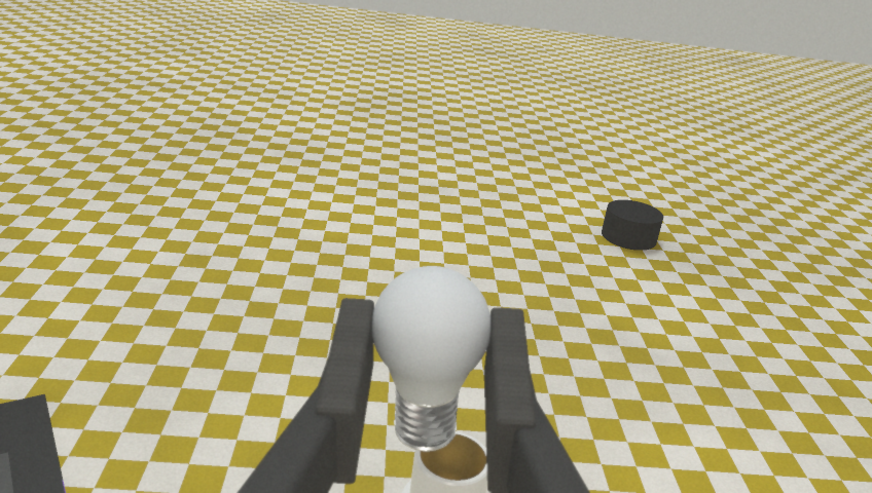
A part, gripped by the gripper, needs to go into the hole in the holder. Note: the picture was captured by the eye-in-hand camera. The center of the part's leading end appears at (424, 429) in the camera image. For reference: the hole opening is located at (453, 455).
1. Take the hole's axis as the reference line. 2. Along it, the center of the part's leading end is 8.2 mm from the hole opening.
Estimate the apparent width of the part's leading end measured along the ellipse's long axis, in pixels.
60 px
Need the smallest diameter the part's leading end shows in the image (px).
44 px
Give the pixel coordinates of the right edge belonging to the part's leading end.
(454, 433)
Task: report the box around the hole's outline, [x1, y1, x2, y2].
[420, 433, 486, 480]
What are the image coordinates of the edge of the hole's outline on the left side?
(420, 450)
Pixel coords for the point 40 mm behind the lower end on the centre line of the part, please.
(434, 282)
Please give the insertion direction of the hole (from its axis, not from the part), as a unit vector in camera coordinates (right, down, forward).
[-0.11, 0.89, 0.45]
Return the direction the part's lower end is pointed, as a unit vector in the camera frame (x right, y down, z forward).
[-0.05, 0.85, 0.53]
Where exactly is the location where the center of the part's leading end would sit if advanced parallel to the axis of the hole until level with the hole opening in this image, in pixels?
(421, 457)
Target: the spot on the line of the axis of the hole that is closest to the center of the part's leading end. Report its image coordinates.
(457, 428)
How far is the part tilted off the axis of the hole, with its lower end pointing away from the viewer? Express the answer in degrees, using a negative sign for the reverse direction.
5.0
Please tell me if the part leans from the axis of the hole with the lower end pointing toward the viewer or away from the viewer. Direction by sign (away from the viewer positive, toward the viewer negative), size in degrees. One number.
5.0
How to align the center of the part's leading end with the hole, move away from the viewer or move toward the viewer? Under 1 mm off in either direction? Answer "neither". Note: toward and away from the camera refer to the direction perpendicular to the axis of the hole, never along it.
away
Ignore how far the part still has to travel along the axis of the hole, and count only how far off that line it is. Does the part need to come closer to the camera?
No.
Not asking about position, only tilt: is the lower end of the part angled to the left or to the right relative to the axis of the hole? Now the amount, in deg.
right, 2.8°
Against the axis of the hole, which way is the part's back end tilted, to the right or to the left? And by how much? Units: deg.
left, 2.8°
